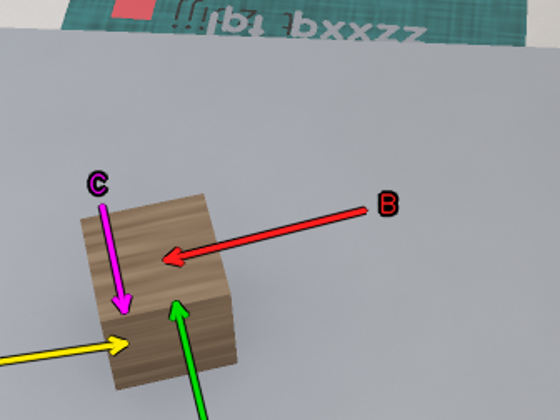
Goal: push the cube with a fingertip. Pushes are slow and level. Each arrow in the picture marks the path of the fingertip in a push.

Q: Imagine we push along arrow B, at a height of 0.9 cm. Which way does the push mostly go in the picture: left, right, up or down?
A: left

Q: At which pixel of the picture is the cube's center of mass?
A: (159, 292)

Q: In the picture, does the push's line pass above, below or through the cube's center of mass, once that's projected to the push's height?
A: Above it

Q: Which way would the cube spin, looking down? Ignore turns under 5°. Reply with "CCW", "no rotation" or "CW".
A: CCW
